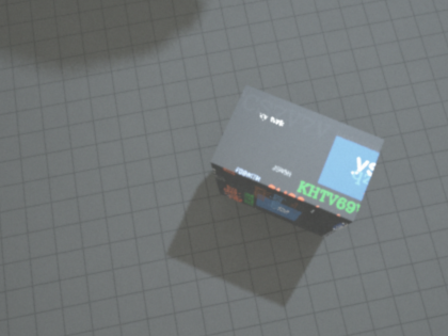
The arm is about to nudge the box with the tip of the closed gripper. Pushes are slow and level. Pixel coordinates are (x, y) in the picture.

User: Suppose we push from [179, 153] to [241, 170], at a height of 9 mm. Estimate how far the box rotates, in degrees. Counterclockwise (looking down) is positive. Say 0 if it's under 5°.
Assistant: 0
